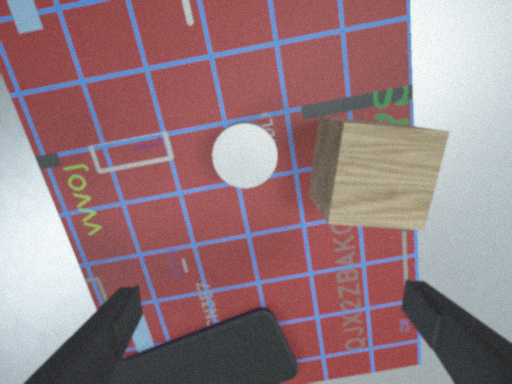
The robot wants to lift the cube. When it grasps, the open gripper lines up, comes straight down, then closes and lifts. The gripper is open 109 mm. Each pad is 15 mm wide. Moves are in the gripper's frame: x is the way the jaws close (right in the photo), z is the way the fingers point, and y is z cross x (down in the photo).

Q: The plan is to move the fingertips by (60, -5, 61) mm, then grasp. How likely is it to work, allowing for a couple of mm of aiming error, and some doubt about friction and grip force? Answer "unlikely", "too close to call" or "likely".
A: unlikely

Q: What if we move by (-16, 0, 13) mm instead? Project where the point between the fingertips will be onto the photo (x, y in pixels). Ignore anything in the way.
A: (235, 279)

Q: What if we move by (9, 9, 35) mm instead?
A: (284, 270)

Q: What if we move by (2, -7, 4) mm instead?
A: (276, 277)

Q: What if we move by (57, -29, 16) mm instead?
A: (398, 215)

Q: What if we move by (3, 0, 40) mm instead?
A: (272, 250)

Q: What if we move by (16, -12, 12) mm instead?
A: (308, 255)

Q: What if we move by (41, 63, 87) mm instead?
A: (317, 295)
